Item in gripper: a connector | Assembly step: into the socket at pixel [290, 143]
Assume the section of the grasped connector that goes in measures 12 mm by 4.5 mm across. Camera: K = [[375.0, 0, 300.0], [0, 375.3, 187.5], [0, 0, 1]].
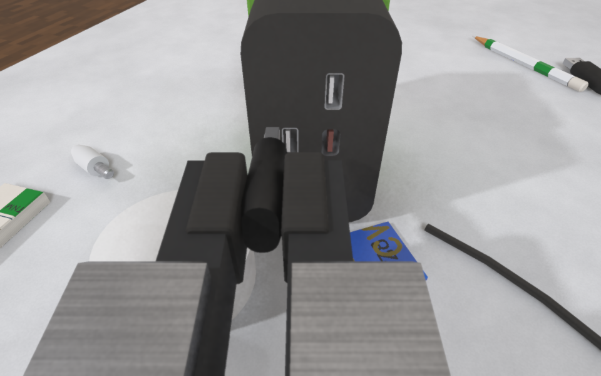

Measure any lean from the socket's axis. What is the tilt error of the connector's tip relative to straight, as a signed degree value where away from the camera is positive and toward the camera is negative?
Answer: +11°

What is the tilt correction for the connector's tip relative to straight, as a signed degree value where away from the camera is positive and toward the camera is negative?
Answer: -11°

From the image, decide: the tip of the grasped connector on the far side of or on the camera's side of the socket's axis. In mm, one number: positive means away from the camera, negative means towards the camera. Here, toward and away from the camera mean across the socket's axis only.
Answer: -8

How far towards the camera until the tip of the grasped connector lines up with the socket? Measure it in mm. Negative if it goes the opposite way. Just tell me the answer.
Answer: -8

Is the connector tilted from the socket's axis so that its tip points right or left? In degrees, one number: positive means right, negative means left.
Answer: 1
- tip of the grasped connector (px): [273, 143]
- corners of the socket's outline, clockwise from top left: [282, 128], [297, 128], [297, 156], [283, 156]
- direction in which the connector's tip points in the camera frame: [0.00, -0.52, 0.85]
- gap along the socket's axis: 12 mm
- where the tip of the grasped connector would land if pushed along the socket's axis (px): [275, 123]
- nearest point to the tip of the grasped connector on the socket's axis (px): [289, 163]
